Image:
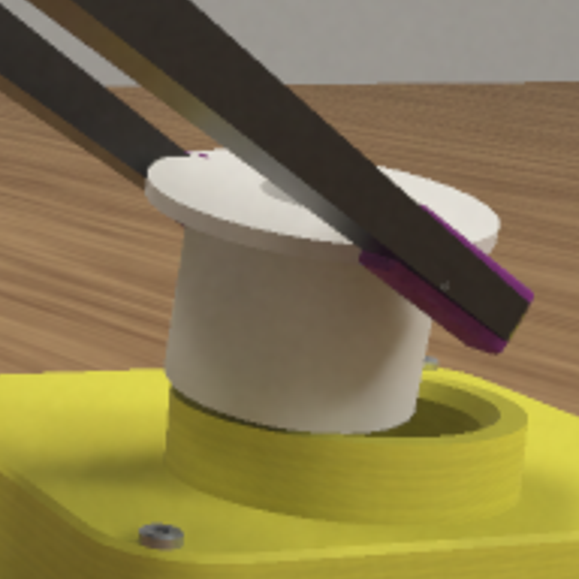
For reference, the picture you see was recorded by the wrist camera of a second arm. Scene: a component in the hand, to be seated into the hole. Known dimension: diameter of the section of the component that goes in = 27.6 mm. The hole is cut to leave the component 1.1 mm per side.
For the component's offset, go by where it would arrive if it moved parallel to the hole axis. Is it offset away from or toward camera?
Toward
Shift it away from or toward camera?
Away
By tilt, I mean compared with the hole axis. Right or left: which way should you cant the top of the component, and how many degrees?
Left, 5 degrees
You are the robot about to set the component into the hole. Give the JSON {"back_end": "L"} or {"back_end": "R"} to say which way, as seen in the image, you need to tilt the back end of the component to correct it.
{"back_end": "L"}
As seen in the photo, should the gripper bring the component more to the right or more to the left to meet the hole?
It should bring it more to the right.
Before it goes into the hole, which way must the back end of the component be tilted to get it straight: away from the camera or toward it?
The back end must be tilted 6° away from the camera.
